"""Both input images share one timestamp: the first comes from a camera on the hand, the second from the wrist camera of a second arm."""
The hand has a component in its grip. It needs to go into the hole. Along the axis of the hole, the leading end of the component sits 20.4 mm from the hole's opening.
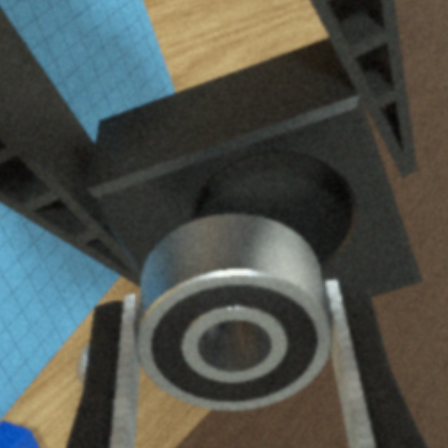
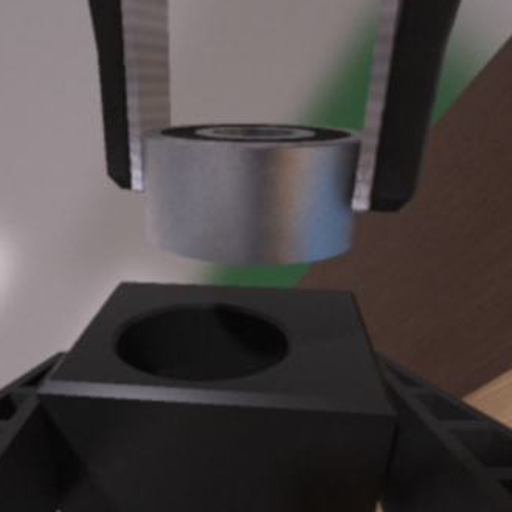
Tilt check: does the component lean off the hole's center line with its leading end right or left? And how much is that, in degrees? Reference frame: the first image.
0 deg
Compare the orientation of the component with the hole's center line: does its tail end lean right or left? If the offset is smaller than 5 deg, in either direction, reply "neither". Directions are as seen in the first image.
neither
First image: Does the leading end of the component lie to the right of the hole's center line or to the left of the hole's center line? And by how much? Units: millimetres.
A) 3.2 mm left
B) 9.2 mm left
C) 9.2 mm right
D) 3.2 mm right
B
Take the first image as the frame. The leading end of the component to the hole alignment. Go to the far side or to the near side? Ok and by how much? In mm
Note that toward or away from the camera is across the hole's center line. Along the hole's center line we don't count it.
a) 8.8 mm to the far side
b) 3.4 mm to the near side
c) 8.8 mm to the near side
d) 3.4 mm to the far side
d
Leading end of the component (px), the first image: x=231, y=285
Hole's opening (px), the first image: x=274, y=221
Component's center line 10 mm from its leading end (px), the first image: x=233, y=328
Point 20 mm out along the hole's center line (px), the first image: x=285, y=292
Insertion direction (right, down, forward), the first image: [-0.05, -0.53, 0.85]
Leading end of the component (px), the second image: x=249, y=233
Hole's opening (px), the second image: x=202, y=336
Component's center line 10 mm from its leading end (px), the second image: x=252, y=162
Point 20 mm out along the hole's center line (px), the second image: x=202, y=225
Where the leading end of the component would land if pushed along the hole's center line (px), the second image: x=244, y=352
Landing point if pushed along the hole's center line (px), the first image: x=226, y=212
